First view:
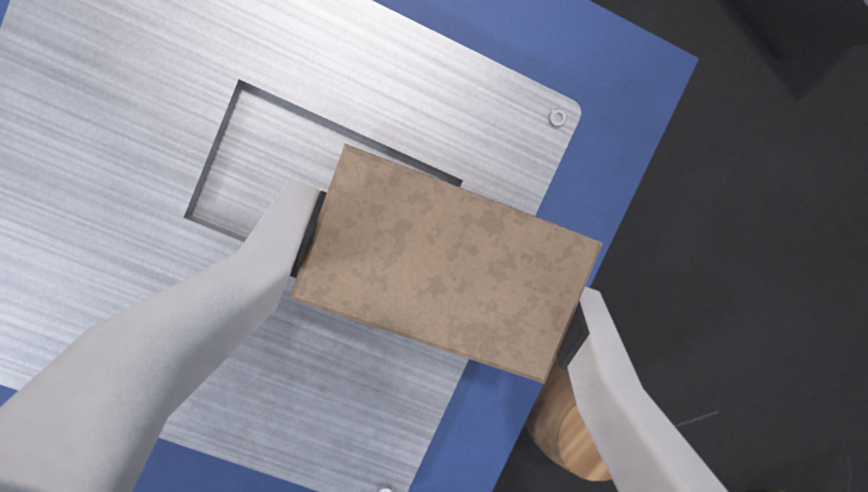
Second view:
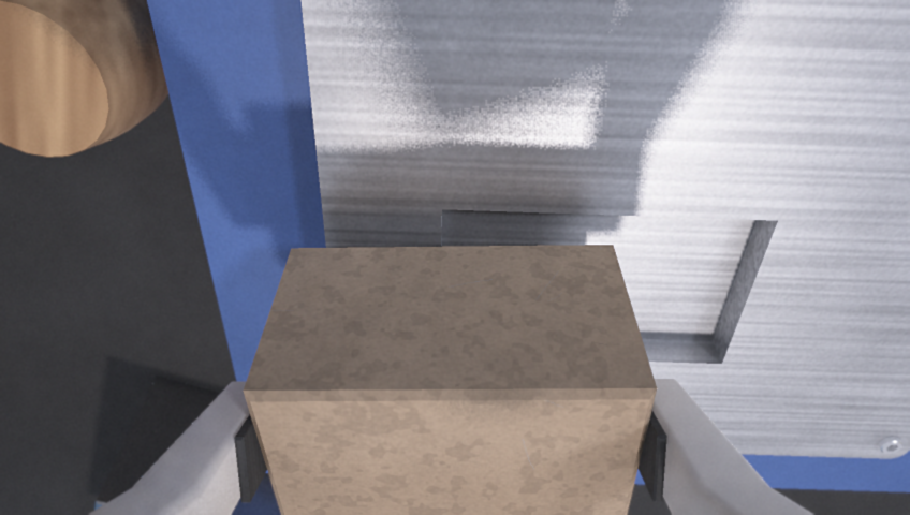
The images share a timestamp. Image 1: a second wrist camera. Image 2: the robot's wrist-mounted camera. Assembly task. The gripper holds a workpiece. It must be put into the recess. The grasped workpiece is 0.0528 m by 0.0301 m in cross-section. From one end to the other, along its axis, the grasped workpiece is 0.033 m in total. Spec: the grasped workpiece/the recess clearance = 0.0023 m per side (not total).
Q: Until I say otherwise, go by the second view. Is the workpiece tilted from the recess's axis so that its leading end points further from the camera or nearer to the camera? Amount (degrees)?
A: 0°
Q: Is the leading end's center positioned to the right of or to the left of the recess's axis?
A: Left
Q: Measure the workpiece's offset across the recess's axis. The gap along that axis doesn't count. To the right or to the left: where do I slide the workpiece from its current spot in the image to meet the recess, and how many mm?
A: To the right, 26 mm
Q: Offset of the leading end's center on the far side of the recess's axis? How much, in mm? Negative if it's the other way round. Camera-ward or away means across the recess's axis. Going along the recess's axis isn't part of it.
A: -5
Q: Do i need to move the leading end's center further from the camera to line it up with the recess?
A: Yes
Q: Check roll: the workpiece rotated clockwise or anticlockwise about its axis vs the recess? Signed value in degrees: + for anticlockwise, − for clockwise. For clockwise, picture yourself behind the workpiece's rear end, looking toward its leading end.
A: 3
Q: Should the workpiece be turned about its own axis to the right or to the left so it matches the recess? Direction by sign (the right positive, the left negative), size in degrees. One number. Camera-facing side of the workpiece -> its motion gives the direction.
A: 3
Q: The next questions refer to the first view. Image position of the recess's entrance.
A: (326, 198)
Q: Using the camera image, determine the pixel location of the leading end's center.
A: (428, 243)
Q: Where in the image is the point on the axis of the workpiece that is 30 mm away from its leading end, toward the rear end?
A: (448, 268)
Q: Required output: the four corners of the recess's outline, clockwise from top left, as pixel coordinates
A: (238, 78), (463, 180), (406, 307), (183, 217)
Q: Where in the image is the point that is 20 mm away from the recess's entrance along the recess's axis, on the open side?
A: (323, 207)
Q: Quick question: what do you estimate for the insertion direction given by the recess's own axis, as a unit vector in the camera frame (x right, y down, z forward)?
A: [-0.13, -0.17, 0.98]
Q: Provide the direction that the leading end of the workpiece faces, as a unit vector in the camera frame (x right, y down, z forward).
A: [-0.13, -0.17, 0.98]
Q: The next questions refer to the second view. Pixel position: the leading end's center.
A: (453, 311)
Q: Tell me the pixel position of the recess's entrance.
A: (594, 293)
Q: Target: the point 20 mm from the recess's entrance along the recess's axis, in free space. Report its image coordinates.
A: (613, 372)
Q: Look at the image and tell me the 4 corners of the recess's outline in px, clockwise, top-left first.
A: (442, 209), (778, 220), (722, 363), (438, 355)
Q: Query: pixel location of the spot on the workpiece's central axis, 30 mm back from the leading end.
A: (451, 450)
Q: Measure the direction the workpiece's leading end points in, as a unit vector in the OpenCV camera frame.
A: [0.01, -0.61, 0.79]
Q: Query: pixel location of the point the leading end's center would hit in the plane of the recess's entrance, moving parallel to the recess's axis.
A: (453, 289)
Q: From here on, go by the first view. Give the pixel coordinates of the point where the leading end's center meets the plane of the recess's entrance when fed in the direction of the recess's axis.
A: (425, 239)
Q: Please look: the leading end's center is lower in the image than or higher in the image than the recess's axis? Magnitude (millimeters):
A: Lower, 10 mm
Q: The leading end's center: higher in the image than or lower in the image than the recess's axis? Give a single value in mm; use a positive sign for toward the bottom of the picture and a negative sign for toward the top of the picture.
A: 10
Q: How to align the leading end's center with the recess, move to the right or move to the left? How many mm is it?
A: Left, 24 mm
